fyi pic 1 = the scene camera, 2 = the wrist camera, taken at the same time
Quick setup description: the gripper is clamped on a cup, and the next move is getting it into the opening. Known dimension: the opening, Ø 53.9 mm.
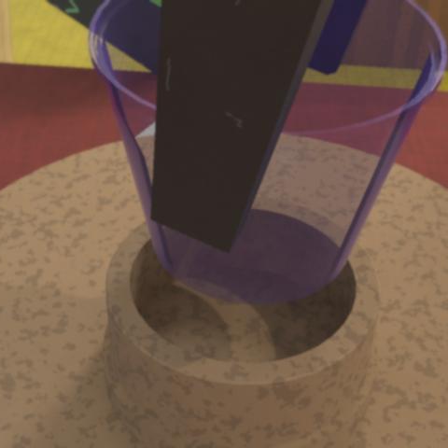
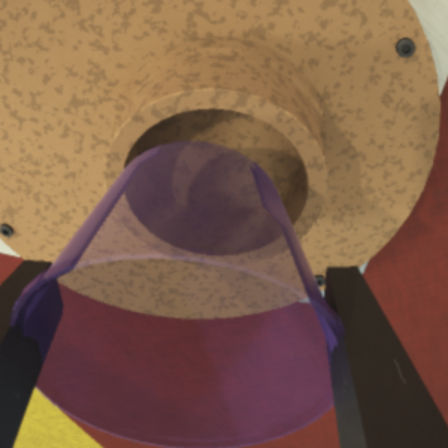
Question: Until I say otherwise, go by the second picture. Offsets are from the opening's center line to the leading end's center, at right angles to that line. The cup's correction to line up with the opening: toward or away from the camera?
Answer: Toward

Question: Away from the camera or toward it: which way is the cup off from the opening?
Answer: away

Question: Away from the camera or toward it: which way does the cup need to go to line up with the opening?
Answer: toward

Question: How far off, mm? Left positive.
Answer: 4.5 mm

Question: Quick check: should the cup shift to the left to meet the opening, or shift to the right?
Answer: It should shift to the right.
